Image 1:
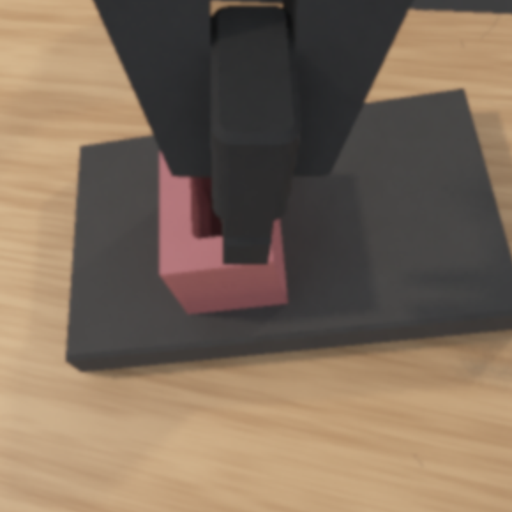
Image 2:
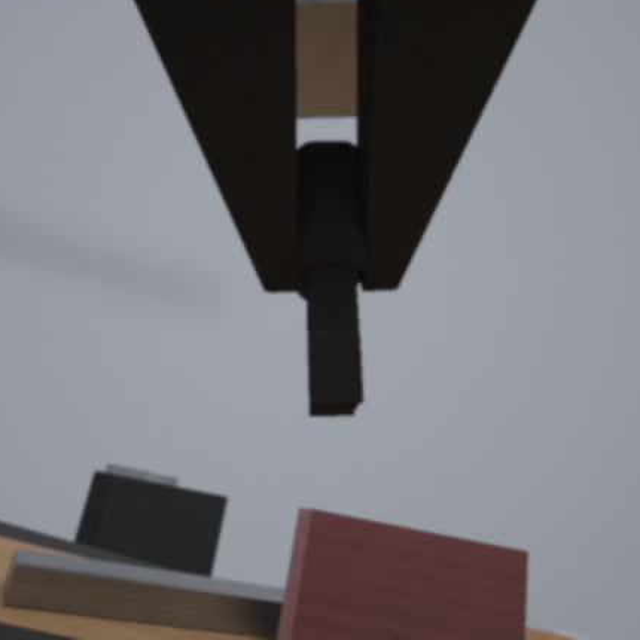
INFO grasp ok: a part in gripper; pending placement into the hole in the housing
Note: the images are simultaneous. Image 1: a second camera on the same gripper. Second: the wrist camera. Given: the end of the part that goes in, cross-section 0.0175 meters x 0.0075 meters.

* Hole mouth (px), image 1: x=212, y=193
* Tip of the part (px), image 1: x=244, y=221
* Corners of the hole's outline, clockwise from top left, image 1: x=189, y=156, x=231, y=150, x=237, y=234, x=191, y=240
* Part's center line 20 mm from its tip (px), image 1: x=247, y=160
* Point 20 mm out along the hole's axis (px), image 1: x=189, y=141
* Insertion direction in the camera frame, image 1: [0.21, 0.52, 0.83]
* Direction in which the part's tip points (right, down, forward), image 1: [0.01, 0.54, 0.84]
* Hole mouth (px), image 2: x=390, y=525
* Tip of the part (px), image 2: x=334, y=409
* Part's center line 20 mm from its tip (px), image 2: x=329, y=287
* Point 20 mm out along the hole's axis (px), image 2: x=408, y=367
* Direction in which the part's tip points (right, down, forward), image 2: [0.02, 0.93, -0.37]
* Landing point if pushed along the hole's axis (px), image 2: x=318, y=511
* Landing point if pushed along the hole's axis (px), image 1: x=257, y=255

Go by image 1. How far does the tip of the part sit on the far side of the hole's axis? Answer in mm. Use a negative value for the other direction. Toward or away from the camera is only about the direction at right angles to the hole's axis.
-16.1

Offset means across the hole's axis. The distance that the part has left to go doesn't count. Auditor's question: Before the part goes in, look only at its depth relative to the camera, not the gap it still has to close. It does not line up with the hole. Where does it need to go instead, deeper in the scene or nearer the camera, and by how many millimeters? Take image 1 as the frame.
Deeper in the scene, 16.1 mm

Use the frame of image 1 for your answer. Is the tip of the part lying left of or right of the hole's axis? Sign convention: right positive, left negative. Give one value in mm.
3.4

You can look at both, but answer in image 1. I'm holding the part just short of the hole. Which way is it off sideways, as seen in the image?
Right.

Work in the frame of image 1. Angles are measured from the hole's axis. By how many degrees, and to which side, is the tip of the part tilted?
11° to the left

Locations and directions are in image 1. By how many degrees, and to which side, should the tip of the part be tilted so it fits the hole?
11° to the right

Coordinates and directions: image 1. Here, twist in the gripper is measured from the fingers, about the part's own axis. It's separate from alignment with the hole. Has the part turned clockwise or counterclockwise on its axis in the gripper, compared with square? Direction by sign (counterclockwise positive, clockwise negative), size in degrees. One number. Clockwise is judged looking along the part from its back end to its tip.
0

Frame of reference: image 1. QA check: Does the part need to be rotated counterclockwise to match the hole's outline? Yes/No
Yes

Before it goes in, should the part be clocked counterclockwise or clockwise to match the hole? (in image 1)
counterclockwise
